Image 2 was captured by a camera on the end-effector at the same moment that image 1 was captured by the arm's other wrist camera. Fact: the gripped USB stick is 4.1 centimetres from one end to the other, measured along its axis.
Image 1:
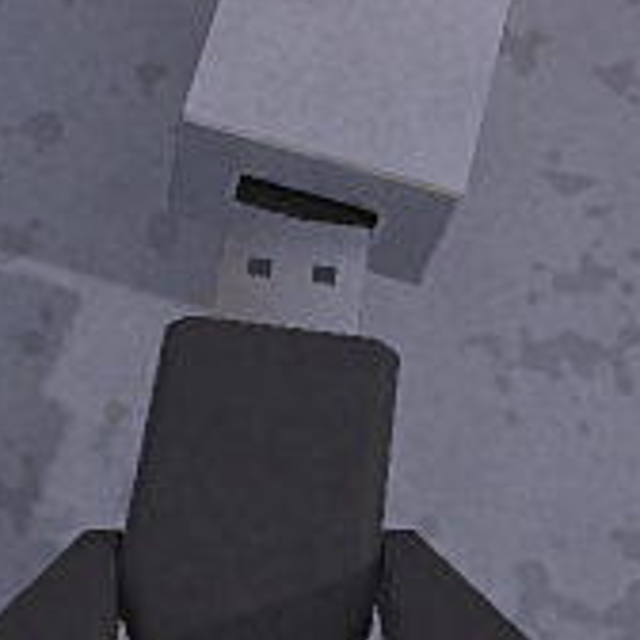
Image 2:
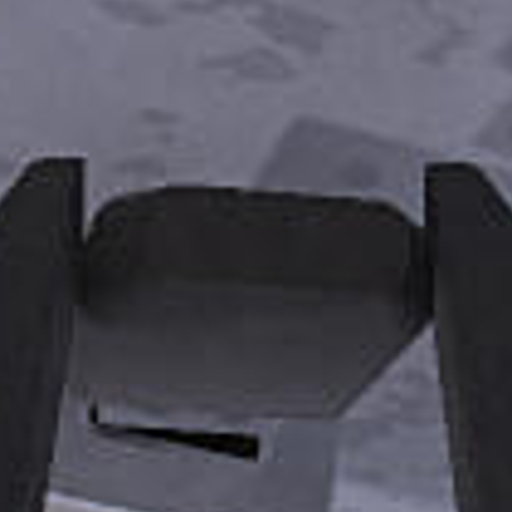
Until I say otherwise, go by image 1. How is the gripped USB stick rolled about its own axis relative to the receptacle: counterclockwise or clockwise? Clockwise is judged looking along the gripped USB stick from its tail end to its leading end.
Counterclockwise
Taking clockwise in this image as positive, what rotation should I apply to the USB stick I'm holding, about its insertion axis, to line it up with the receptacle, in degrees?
+8°
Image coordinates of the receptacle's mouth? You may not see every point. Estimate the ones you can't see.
(305,206)
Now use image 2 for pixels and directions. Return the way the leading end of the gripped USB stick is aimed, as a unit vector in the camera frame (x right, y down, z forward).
[-0.13, 0.31, 0.94]
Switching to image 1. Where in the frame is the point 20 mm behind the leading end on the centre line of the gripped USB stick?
(268,433)
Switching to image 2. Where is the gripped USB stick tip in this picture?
(187,397)
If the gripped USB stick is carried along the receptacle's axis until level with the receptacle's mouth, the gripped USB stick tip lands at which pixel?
(178,410)
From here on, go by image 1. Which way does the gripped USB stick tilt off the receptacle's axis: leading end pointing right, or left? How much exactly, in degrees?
6° left
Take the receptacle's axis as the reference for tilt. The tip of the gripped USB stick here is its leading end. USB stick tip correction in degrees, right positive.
6
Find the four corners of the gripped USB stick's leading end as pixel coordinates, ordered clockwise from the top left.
(228,209), (371,226), (367,259), (227,242)
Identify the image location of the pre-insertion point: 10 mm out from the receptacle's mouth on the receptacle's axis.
(277,306)
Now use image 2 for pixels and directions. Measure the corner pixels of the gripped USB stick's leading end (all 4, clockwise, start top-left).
(102,358), (275,371), (273,437), (98,424)
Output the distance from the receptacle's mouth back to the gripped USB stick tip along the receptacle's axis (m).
0.0029
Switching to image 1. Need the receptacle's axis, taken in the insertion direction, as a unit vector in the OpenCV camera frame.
[0.28, -0.84, 0.46]
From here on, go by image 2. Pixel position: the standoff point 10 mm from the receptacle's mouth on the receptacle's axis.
(213,363)
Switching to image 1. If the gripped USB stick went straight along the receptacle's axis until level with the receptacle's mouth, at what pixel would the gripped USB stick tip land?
(306,206)
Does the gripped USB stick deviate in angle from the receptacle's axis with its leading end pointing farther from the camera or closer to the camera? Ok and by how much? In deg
8° farther
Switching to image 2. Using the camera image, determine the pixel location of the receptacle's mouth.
(178,411)
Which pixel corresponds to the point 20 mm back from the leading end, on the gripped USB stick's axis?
(226,331)
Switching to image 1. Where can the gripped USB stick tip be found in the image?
(298,234)
